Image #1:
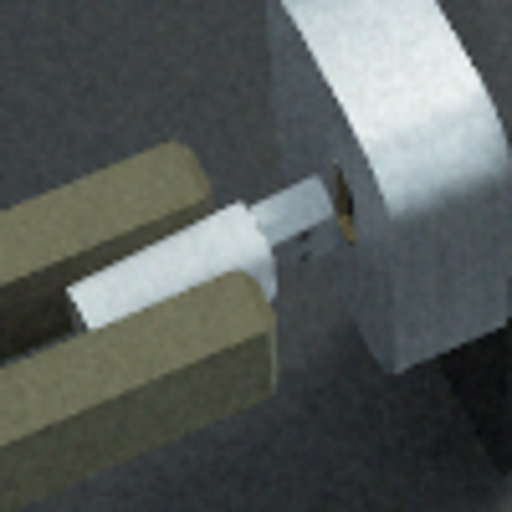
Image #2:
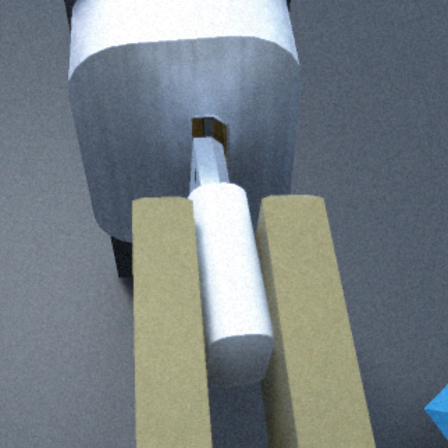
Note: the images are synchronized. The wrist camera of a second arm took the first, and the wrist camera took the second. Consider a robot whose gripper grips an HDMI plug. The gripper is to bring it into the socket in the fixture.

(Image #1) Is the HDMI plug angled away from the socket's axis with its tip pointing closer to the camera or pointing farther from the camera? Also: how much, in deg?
Farther, 0.6°
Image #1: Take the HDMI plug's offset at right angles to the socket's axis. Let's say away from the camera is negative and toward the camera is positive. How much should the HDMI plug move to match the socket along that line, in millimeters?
+1.9 mm
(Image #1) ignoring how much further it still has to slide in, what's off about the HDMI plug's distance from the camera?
it's too far
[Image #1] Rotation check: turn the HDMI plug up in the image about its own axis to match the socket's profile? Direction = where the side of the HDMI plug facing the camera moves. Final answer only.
Yes
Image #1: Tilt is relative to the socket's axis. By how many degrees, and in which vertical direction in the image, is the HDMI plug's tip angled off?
3.5° up
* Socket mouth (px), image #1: (345, 207)
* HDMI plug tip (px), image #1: (327, 214)
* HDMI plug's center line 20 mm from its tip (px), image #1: (173, 292)
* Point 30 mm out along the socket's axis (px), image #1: (104, 310)
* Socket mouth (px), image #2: (209, 146)
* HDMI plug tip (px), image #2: (205, 163)
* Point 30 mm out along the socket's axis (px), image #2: (228, 331)
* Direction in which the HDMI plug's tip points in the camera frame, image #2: [-0.06, -0.74, 0.67]
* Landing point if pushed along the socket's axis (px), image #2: (204, 154)
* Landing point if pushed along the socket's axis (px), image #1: (342, 208)
